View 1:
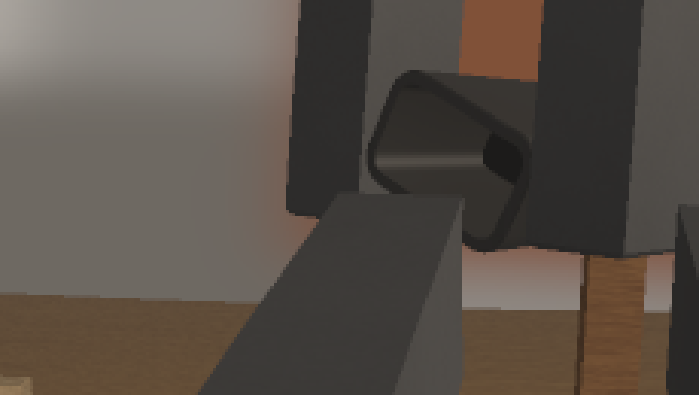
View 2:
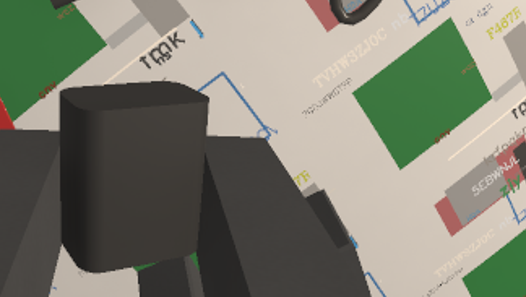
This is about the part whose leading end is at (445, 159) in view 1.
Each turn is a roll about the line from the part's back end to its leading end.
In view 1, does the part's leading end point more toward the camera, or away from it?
Toward
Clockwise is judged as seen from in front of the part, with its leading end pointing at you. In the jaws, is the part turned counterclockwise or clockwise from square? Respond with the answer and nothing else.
Clockwise
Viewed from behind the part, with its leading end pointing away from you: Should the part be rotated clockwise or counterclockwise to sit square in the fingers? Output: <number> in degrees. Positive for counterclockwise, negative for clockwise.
-24
